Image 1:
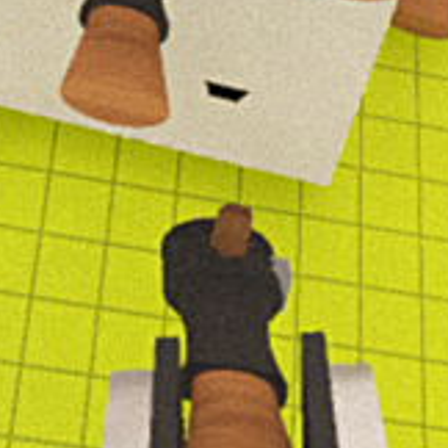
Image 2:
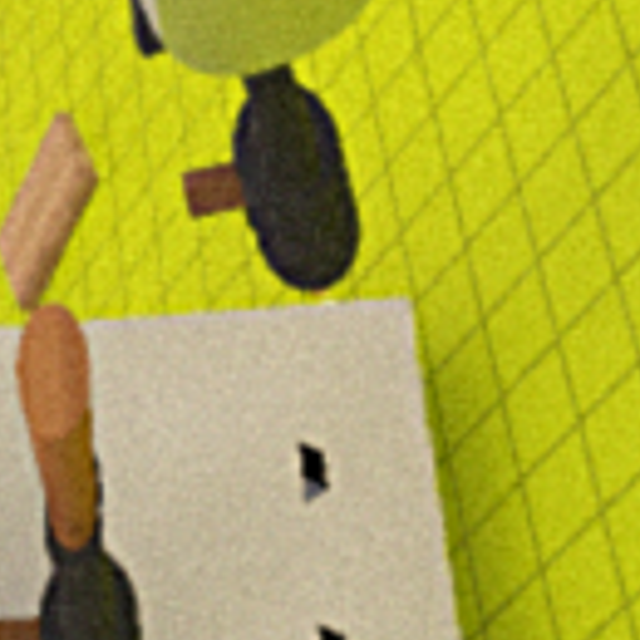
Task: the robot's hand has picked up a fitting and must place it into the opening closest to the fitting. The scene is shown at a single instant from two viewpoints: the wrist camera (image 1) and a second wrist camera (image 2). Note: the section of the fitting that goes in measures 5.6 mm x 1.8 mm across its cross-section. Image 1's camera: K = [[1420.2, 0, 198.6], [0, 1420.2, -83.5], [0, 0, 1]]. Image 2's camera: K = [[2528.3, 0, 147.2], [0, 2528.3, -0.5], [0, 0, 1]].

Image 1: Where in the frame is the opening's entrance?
(225, 92)

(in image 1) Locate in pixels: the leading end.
(214, 224)

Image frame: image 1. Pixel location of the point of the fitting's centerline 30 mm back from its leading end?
(232, 375)

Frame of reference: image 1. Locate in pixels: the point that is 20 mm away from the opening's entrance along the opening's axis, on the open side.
(227, 176)

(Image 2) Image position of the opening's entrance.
(314, 471)

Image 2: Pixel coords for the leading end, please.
(320, 276)

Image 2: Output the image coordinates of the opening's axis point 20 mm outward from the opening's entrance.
(312, 333)

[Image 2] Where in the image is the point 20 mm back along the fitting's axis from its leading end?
(276, 109)

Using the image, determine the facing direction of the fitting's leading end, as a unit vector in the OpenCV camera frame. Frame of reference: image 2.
[0.20, 0.66, 0.73]

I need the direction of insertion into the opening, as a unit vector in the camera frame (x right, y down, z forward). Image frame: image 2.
[0.05, 0.67, 0.74]

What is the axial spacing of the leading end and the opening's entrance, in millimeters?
29.5 mm

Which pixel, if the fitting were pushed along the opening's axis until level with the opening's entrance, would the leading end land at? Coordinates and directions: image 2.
(321, 486)

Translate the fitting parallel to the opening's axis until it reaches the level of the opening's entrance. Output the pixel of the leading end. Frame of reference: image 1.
(213, 93)

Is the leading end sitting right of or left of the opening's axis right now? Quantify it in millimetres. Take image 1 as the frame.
left, 1.6 mm

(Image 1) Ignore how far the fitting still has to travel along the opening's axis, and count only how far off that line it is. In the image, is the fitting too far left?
Yes

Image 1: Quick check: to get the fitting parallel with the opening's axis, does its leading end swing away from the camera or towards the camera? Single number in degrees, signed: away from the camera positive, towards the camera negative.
-8

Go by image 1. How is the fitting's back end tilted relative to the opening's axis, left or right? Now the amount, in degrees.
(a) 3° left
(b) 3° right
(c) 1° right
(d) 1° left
b

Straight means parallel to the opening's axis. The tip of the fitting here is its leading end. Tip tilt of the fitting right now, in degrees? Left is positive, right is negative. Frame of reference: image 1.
+3°

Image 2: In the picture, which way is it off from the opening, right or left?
right
